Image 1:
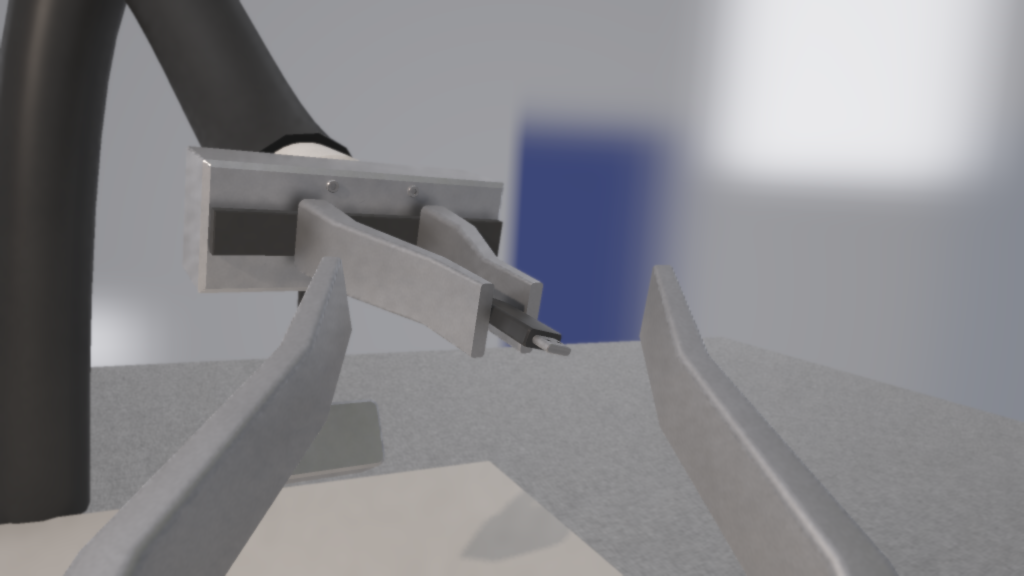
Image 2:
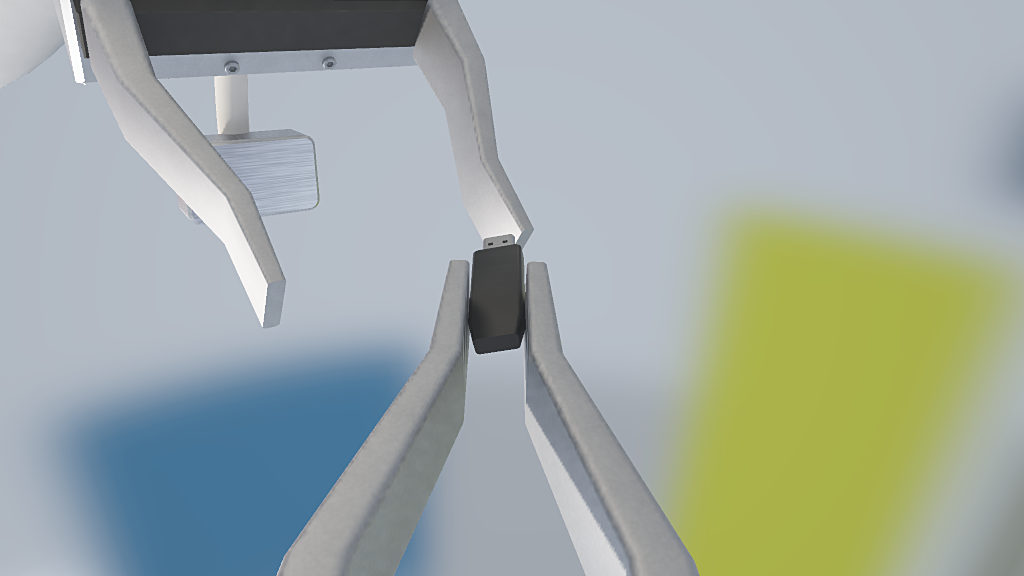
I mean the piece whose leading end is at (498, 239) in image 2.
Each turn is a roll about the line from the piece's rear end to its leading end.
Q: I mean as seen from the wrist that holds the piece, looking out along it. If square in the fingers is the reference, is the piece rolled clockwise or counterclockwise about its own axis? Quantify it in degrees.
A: counterclockwise, 13 deg

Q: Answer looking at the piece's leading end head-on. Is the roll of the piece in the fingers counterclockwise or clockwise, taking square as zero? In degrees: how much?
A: clockwise, 13 deg
